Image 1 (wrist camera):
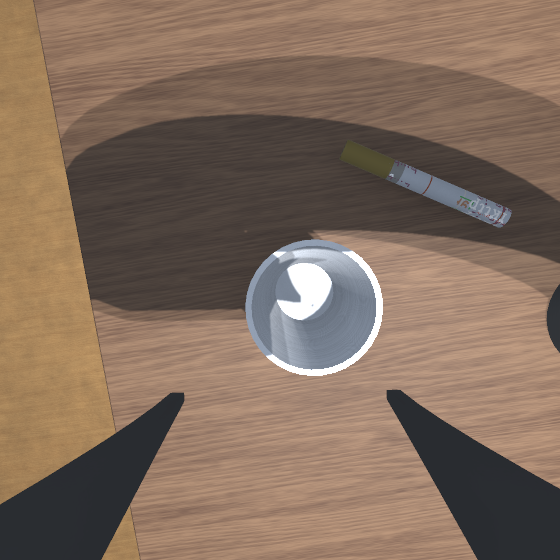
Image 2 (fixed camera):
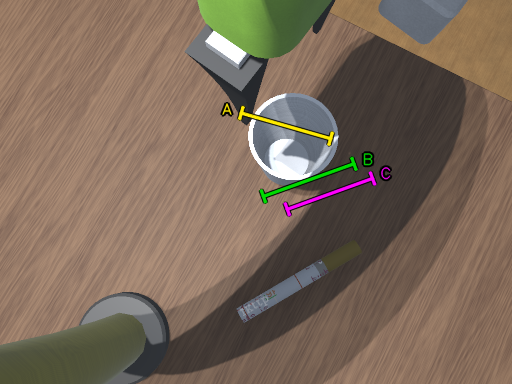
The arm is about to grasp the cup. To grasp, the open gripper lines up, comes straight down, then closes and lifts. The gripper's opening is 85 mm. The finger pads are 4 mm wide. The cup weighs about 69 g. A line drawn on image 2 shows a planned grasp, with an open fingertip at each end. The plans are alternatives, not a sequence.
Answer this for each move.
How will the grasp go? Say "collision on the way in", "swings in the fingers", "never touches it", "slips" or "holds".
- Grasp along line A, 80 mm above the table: collision on the way in
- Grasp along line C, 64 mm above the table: never touches it
